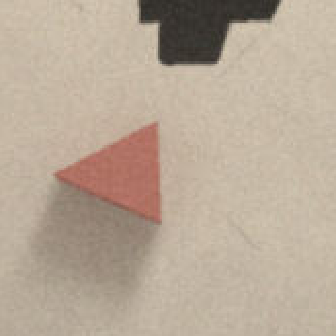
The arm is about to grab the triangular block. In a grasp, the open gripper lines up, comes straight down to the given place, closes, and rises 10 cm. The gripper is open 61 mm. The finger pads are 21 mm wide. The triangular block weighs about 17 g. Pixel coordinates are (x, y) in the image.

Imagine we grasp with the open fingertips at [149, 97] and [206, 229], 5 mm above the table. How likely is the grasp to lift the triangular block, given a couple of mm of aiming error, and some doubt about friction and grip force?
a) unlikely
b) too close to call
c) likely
b
